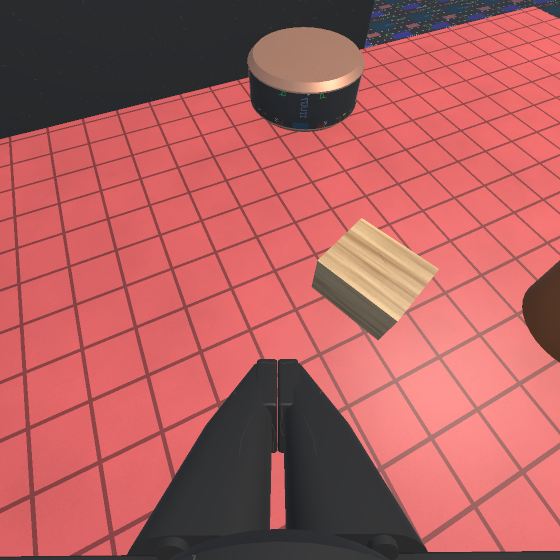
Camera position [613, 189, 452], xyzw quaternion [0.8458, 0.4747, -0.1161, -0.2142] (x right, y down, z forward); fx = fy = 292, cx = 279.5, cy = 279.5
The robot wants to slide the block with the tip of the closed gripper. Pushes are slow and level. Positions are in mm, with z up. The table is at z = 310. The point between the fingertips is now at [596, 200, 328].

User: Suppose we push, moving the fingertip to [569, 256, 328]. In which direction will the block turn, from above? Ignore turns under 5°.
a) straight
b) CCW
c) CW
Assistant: c

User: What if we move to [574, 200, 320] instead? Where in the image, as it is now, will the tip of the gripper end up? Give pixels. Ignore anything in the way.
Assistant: [253, 341]

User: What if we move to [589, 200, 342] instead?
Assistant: [268, 358]

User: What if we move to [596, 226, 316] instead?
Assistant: [325, 354]

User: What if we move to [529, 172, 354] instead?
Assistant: [130, 256]

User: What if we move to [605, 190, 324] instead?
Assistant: [267, 417]
